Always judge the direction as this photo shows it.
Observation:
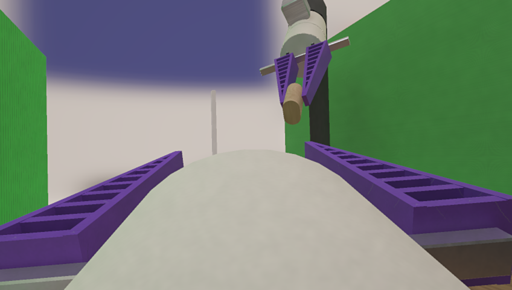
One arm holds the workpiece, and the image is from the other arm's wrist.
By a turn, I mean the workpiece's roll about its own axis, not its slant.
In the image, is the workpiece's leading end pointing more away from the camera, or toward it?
toward
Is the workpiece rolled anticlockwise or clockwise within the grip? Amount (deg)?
clockwise, 14 degrees
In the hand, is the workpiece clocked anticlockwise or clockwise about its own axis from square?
clockwise
